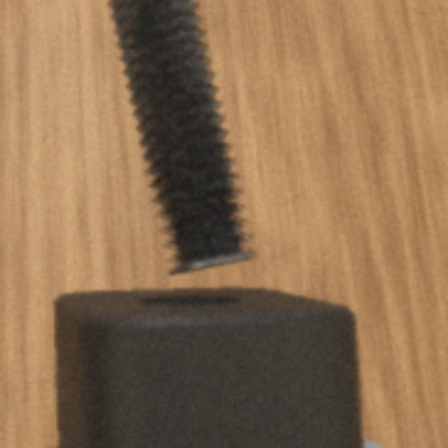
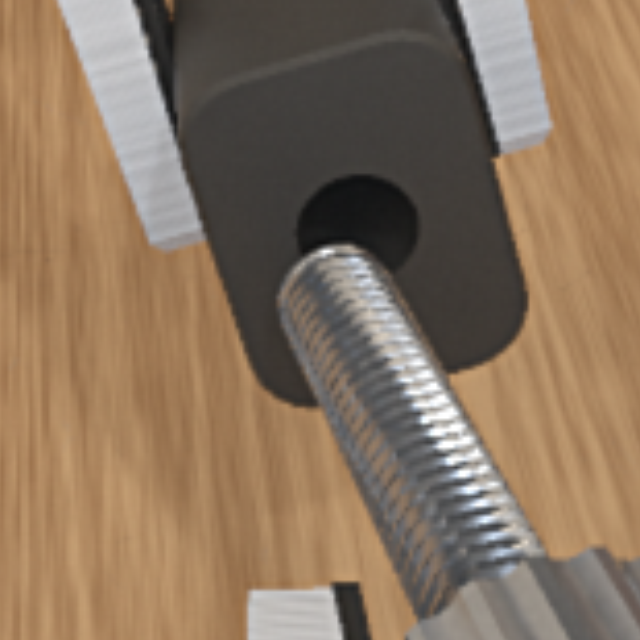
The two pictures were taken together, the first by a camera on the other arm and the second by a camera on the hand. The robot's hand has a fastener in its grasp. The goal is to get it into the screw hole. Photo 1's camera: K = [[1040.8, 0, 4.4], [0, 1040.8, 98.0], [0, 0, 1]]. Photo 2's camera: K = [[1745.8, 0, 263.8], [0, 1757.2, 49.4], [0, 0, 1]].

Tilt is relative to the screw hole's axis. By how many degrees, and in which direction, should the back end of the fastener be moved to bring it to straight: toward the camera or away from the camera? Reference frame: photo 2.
5.6°, toward the camera
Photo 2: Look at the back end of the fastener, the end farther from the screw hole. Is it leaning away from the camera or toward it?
Away
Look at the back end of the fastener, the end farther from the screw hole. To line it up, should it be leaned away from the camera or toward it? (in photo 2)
Toward it
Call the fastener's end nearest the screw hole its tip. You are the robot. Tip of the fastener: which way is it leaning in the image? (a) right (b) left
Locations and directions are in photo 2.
b
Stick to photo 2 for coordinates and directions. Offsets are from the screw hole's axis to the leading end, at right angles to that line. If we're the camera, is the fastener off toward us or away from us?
away from us
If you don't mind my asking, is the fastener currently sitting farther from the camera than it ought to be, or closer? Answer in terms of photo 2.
farther
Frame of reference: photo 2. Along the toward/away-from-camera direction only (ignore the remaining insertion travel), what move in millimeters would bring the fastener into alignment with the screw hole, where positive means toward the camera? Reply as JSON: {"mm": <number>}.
{"mm": 4.3}
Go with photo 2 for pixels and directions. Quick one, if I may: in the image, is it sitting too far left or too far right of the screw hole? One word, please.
left
